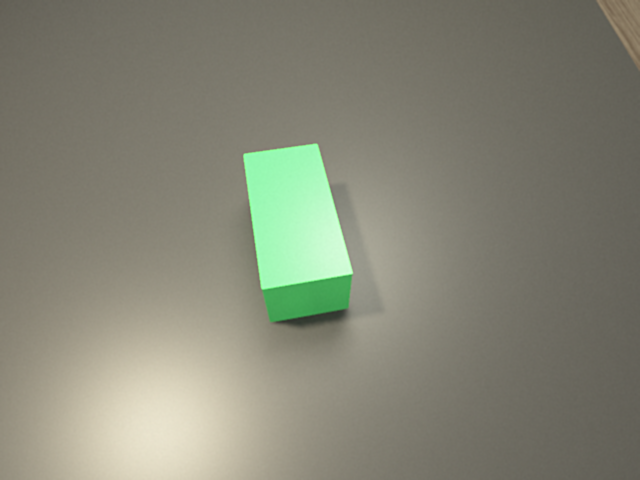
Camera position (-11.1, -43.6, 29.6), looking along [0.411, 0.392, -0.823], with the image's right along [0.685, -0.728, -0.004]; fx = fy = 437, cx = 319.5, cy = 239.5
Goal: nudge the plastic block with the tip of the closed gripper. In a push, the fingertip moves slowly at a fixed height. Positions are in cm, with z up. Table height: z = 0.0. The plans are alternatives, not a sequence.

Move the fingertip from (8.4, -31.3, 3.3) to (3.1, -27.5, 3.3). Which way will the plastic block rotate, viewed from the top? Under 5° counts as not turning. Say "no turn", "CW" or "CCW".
CCW

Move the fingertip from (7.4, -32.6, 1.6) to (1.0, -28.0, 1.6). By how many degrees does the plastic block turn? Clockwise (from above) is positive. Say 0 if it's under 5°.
0

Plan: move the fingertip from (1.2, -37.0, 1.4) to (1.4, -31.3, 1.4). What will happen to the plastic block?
It slides, and turns clockwise by about 5° (seen from above).

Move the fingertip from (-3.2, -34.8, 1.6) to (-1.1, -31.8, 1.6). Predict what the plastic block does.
It slides along with almost no turn.

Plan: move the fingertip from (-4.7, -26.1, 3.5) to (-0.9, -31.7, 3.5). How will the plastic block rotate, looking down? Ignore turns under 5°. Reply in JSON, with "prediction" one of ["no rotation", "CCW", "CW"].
{"prediction": "CCW"}

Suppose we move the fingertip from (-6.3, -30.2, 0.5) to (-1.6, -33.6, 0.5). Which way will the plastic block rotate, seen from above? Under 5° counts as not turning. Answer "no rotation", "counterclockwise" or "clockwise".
counterclockwise

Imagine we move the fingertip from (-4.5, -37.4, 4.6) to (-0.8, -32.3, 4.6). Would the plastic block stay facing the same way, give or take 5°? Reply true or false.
true

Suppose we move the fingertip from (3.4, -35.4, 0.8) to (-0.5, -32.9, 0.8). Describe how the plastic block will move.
It slides, and turns clockwise by about 30° (seen from above).

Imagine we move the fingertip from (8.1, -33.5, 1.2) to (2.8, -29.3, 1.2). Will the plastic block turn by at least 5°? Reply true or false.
false

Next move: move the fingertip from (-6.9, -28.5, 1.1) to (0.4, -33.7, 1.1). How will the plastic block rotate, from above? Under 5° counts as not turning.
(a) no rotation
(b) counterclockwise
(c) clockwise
b
